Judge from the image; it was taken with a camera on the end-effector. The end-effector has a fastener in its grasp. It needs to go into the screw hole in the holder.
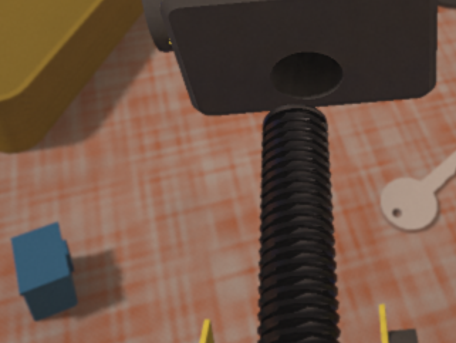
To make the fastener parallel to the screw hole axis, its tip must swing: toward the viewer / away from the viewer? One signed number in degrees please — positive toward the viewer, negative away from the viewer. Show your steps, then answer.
Tip at (294, 122)
30 mm back along its center line: (299, 335)
If it were straight, that would be at (293, 334)
The difference has a component of 1.8 px away from the viewer
At about 3.56 px/mm, that's 1.8 / 3.56 = 0.5 mm
Its rear end leans asin(0.5 / 30) = 1° that way, so its tip points toward the viewer
Final answer: -1

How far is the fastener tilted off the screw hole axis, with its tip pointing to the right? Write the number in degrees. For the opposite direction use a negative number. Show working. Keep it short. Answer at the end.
Tip at (294, 122)
30 mm back along its center line: (299, 335)
If it were straight, that would be at (293, 334)
The difference has a component of 5.3 px to the right
At about 8.56 px/mm, that's 5.3 / 8.56 = 0.6 mm
Its rear end leans asin(0.6 / 30) = 1° that way, so its tip points to the left
Final answer: -1

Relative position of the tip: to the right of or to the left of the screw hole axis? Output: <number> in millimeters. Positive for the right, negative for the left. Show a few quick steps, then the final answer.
Tip at (294, 122), screw hole at (307, 76)
Gap along the axis ≈ 8.1 mm
Pushed straight in, it lands at (295, 79)
Its miss has a component of 11.9 px to the left
Scale that way ≈ 6.38 px/mm
Offset = 11.9 / 6.38 = 1.9 mm
Final answer: -1.9
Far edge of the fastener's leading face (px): (295, 140)
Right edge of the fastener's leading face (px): (327, 121)
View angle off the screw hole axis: 50°
